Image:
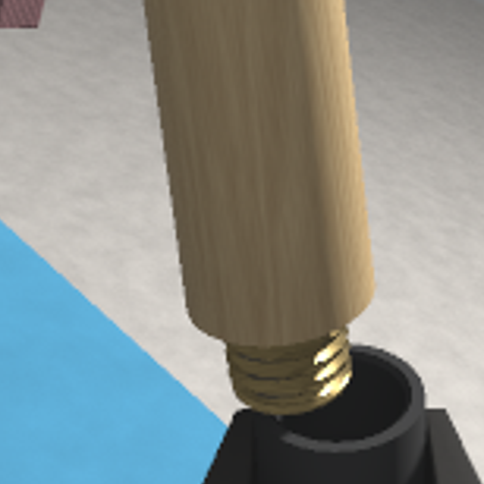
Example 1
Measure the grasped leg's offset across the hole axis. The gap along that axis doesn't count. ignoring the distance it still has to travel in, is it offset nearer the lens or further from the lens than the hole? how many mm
further from the lens, 2 mm

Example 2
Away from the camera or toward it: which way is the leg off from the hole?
away

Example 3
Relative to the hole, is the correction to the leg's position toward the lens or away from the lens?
Toward the lens

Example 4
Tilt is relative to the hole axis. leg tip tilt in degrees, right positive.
3.4

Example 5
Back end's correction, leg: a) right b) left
a

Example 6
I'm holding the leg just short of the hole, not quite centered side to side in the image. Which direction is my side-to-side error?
Leftward.

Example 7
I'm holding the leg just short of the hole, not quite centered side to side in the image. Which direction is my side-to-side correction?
Rightward.
